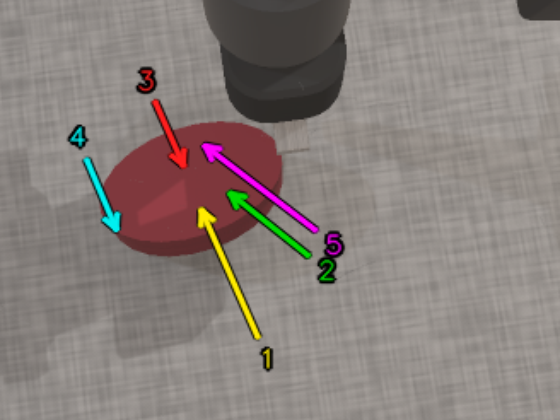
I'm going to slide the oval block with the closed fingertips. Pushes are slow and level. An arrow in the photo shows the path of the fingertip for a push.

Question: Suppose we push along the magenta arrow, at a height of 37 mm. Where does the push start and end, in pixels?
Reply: From (315, 230) to (204, 145)

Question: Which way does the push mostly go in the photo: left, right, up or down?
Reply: left

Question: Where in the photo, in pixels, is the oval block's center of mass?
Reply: (194, 190)

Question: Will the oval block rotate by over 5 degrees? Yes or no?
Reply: Yes
